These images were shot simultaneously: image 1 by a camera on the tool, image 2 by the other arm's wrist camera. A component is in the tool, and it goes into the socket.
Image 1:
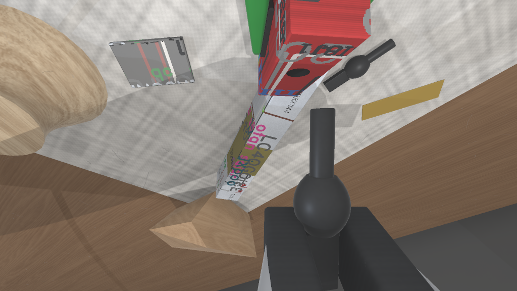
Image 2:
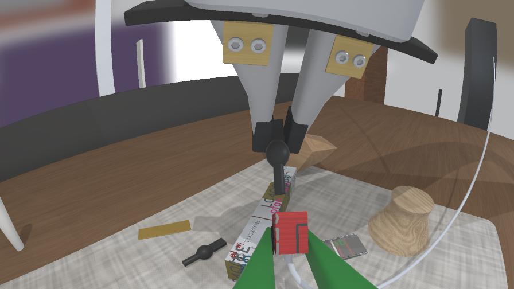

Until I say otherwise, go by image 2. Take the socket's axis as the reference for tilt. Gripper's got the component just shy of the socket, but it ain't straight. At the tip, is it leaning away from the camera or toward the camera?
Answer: Toward
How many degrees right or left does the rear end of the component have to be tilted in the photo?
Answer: 2° right.
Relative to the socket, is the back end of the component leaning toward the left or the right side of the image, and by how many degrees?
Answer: Toward the left side, 2 degrees
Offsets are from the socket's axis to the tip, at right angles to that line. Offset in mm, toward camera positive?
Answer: 4.8 mm
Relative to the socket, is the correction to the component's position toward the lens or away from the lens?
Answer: Away from the lens
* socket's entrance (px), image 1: [298, 72]
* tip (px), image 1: [322, 108]
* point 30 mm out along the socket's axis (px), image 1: [299, 195]
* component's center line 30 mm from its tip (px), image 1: [320, 235]
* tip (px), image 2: [279, 193]
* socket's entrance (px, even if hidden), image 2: [287, 213]
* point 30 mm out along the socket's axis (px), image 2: [286, 157]
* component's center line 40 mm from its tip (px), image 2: [275, 125]
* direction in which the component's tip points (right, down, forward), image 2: [0.02, 0.89, -0.46]
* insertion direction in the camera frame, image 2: [0.00, 0.94, -0.35]
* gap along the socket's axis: 9.7 mm
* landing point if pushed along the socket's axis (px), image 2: [280, 213]
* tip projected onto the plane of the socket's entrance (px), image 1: [322, 66]
